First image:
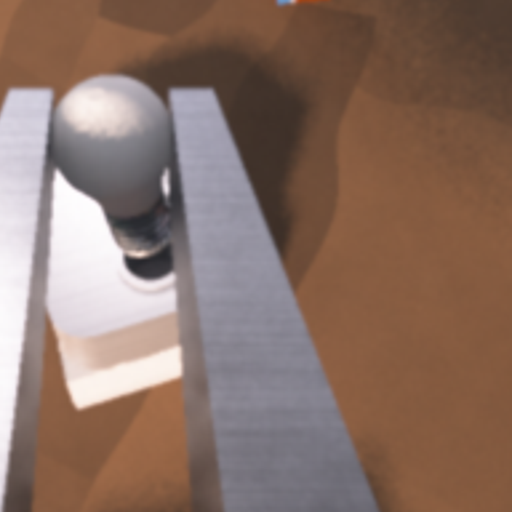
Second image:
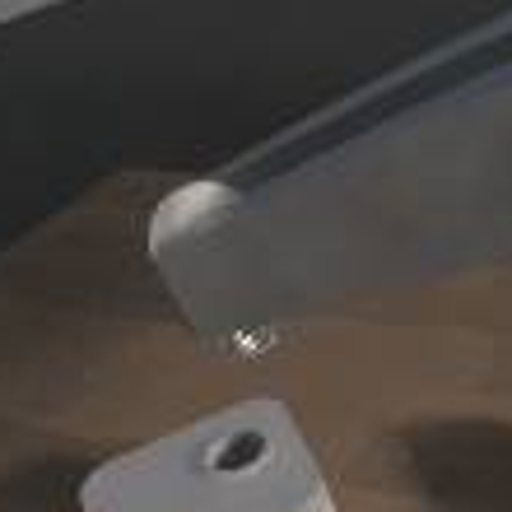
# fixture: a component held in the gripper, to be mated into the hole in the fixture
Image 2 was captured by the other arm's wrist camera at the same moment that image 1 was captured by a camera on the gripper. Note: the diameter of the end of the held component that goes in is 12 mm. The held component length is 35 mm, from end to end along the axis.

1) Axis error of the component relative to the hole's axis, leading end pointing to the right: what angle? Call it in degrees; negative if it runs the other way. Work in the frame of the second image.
3
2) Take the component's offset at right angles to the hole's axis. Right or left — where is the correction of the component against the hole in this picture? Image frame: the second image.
Left
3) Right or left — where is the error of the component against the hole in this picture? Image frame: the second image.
Right
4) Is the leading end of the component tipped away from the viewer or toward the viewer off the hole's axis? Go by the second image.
away
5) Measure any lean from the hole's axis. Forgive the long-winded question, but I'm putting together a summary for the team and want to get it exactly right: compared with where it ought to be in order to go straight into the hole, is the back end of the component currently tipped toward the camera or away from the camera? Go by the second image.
Toward
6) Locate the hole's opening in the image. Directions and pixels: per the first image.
[151, 254]
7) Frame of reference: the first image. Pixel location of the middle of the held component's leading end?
[143, 229]
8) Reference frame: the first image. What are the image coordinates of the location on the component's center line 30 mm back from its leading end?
[103, 116]
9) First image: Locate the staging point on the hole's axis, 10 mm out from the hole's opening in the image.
[146, 226]
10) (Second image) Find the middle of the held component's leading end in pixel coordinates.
[249, 339]
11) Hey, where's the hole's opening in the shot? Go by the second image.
[236, 450]
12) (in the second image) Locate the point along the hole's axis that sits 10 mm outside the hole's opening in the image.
[221, 413]
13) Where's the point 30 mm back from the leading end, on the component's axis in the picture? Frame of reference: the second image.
[194, 216]
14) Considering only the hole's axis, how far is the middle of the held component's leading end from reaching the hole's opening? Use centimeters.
2.44 cm
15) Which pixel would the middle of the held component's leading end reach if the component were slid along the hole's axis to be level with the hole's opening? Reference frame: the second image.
[284, 434]
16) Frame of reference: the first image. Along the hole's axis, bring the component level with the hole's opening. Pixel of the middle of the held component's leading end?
[156, 299]
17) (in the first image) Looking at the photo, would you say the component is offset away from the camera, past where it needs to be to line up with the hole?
No
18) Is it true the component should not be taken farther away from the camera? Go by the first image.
No
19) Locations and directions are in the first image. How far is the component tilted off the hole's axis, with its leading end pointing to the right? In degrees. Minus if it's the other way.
6
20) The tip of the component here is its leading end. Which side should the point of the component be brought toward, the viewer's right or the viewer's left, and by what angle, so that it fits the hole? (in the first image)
The viewer's left, 6°
